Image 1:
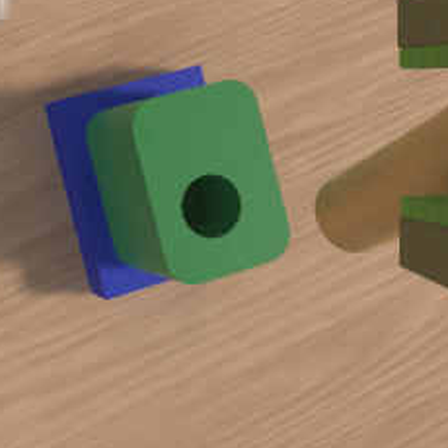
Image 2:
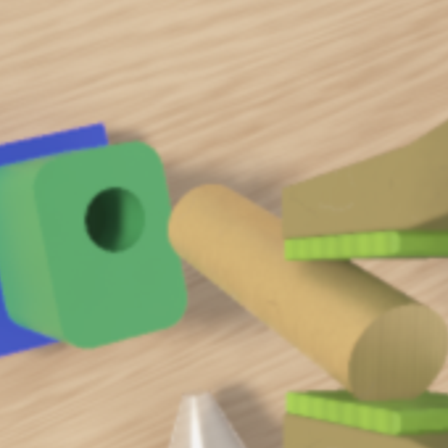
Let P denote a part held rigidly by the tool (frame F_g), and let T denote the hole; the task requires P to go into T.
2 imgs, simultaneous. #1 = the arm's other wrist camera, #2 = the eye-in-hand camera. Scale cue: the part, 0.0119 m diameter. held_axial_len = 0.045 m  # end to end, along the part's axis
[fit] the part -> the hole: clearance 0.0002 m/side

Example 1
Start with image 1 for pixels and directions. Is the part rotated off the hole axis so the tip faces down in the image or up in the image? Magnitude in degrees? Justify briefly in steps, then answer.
Tip at [351, 214]
20 mm back along its center line: [424, 175]
If it were straight, that would be at [429, 220]
The difference has a component of 44.7 px up in the image
At about 7.68 px/mm, that's 44.7 / 7.68 = 5.8 mm
Its rear end leans asin(5.8 / 20) = 17° that way, so its tip points down in the image
Answer: down, 17°
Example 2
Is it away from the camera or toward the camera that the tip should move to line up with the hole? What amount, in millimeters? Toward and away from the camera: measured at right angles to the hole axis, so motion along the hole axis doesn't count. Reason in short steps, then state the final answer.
Image 1: tip at [351, 214], hole at [211, 206]
Image 2: tip at [206, 223], hole at [115, 219]
Let g be the gap along the axis, d the offset away from image 1's camera, and s the offset downward in image 1
s ≈ -0.6 mm
In image 1 it looks 20.7 mm out along the axis: 0.37 g + 0.93 d = 20.7
In image 2 it looks 13.1 mm out along the axis: 0.39 g - 0.92 d + 0.09 s = 13.1
Solving: g = 44.5 mm, d = 4.6 mm
Answer: toward, 4.6 mm
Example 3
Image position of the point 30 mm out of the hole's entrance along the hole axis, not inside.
[280, 212]
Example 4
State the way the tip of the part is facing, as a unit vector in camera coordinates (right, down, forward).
[-0.25, 0.36, 0.90]
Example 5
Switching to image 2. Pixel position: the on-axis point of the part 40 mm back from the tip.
[370, 337]
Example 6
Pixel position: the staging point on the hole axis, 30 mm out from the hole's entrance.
[188, 222]
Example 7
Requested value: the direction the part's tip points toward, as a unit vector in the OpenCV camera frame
[-0.23, -0.37, 0.90]
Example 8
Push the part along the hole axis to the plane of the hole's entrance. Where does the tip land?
[92, 219]
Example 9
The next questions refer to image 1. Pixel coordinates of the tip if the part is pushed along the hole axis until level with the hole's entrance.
[233, 204]
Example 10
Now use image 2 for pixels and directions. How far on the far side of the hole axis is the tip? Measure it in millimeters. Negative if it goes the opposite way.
-4.6
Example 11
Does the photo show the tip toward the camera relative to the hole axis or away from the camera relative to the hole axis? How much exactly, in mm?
toward, 4.6 mm
